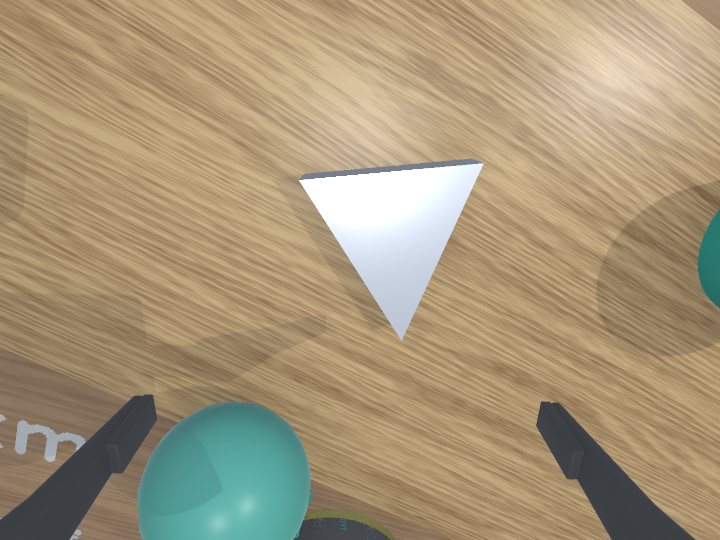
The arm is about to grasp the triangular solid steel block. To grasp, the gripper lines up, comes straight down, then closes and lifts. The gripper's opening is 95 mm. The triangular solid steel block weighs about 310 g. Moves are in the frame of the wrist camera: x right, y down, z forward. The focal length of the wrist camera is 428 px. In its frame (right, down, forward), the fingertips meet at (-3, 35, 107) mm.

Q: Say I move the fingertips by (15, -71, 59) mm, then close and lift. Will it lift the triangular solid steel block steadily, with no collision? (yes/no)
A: yes

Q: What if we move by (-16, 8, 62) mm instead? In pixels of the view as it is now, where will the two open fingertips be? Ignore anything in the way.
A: (189, 377) and (431, 381)

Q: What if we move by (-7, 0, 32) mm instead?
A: (181, 375) and (476, 380)

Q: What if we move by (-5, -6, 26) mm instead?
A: (181, 360) and (488, 366)
